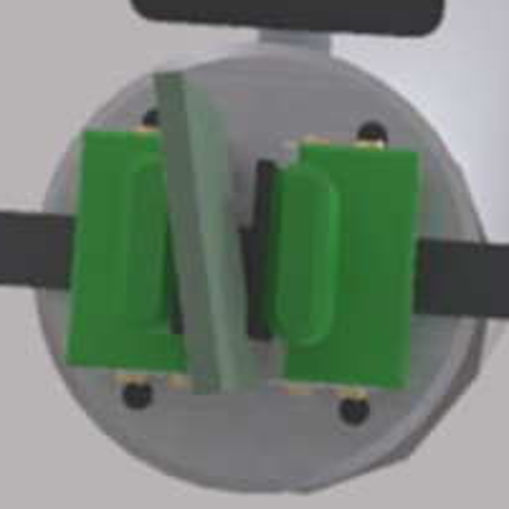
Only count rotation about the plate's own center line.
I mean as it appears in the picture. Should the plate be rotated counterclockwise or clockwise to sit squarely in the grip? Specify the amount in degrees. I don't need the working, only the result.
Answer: 11 degrees clockwise
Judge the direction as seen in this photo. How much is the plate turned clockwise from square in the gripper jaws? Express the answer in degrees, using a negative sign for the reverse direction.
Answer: -11
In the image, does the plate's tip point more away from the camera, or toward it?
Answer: toward
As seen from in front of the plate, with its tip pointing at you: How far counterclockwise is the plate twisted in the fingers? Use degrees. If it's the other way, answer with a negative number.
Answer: 11
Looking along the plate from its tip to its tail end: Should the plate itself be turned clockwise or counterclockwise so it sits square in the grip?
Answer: clockwise
